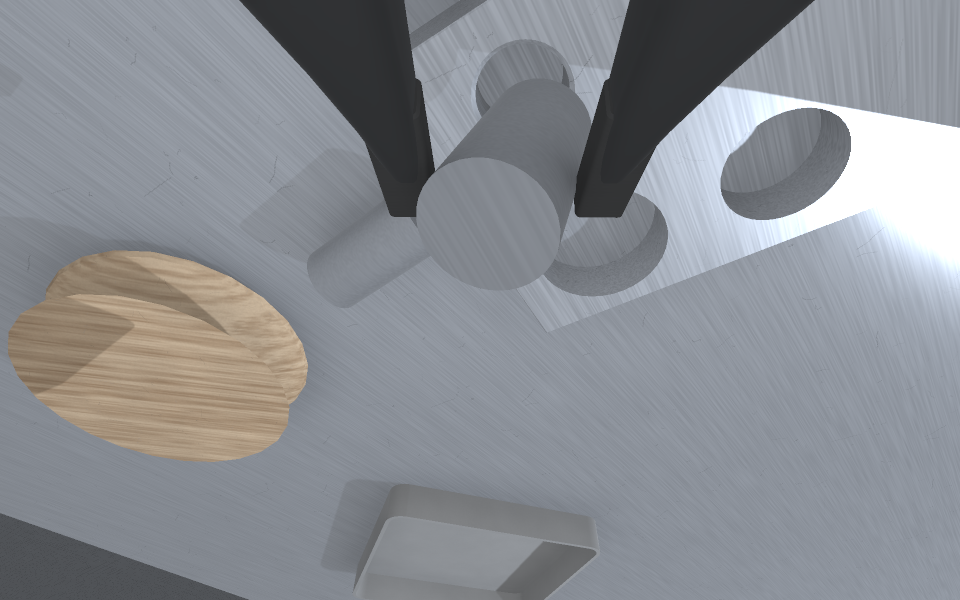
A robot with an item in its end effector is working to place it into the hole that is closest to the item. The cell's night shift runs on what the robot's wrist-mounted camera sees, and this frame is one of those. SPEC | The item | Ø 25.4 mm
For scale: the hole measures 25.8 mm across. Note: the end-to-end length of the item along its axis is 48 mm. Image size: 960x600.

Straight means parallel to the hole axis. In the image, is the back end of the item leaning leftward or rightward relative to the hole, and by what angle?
Leftward, 14°
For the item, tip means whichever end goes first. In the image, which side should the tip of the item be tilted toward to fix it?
Left
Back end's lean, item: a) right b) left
b
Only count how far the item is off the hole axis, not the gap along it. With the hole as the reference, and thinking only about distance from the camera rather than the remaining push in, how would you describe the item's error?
Further from the camera than the target
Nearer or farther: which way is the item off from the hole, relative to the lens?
Farther
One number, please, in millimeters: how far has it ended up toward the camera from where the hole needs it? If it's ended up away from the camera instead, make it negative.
-2.2 mm
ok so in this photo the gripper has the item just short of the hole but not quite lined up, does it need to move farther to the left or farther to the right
farther to the left
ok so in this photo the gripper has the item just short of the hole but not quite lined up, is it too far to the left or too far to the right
too far to the right
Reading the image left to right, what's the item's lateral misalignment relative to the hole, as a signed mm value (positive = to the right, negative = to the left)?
+2.5 mm
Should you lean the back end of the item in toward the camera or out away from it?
away
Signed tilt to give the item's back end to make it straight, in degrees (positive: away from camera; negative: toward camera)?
+7°
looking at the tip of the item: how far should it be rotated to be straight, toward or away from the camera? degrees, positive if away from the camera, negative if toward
-7°
